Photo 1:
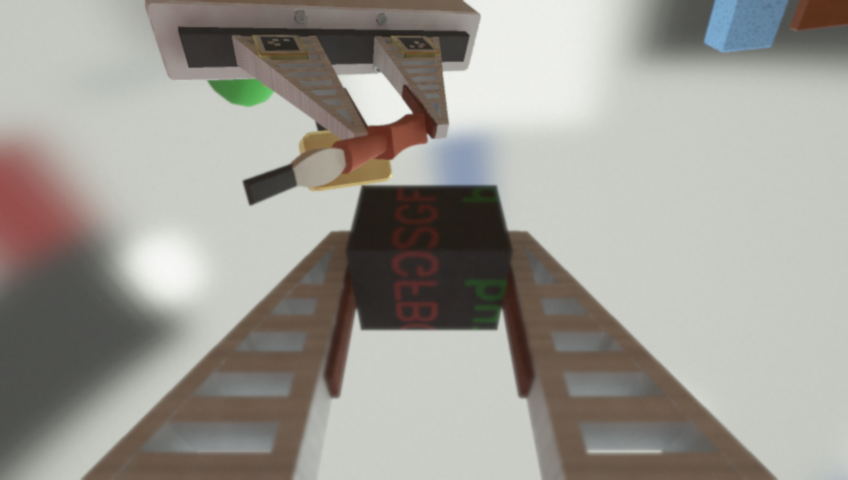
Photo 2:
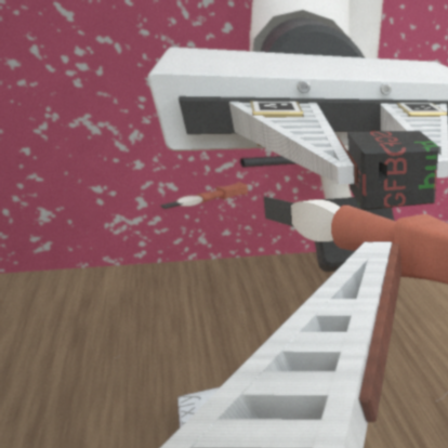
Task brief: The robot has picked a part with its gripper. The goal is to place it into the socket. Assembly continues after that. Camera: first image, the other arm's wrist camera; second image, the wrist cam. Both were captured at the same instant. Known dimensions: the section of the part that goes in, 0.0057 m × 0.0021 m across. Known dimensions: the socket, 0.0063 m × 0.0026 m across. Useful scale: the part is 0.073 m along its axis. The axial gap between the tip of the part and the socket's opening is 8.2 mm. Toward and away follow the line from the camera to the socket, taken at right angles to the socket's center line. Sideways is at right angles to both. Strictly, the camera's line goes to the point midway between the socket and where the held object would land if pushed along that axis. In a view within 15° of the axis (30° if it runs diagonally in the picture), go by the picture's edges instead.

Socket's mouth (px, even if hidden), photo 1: (400, 234)
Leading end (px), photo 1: (248, 193)
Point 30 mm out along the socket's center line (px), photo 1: (406, 159)
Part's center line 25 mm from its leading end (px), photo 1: (328, 163)
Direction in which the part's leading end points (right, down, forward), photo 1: [-0.45, 0.41, -0.80]
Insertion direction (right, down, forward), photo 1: [0.00, 0.65, -0.76]
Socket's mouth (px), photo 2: (383, 172)
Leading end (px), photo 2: (268, 206)
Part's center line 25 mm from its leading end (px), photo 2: (329, 223)
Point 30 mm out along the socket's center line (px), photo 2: (418, 217)
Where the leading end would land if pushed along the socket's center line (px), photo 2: (265, 193)
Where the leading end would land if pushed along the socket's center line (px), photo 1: (233, 218)
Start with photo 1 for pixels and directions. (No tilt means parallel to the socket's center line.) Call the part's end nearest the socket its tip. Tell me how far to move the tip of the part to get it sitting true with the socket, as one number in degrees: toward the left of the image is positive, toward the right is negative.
-29°
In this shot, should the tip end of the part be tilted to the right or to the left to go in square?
It should be tilted to the right.
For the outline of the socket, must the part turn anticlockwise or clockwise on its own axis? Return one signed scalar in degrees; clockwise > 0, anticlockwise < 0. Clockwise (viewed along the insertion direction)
-8
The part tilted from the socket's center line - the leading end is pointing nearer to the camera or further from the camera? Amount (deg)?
0°
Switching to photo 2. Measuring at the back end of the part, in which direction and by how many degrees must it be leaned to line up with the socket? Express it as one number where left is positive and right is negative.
+29°
